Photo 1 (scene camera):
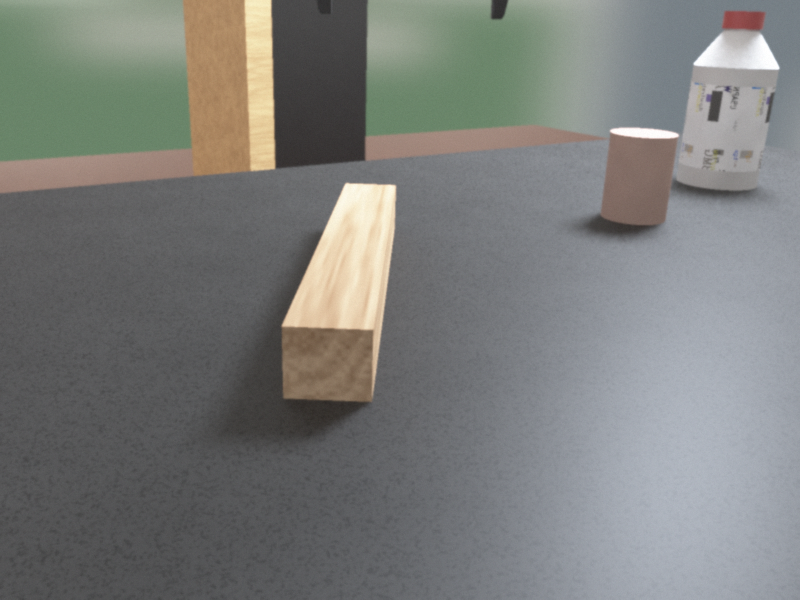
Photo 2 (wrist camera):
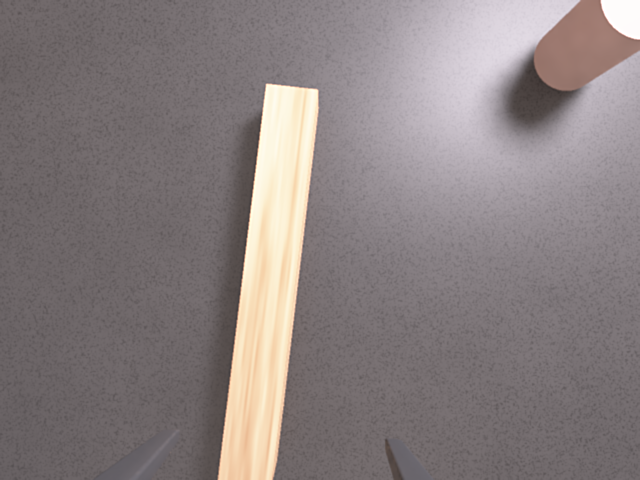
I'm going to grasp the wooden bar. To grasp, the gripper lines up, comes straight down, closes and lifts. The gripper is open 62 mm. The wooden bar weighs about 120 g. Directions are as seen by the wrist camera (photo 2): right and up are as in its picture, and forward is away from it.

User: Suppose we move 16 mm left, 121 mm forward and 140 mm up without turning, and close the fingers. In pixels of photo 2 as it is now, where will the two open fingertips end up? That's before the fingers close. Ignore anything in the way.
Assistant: (229, 115) and (324, 118)

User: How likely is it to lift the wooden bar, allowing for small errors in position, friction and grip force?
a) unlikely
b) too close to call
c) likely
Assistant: c

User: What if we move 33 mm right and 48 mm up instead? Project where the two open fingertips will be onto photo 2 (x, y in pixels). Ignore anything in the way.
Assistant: (287, 276) and (493, 284)

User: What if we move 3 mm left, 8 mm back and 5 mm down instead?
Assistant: (156, 468) and (378, 478)
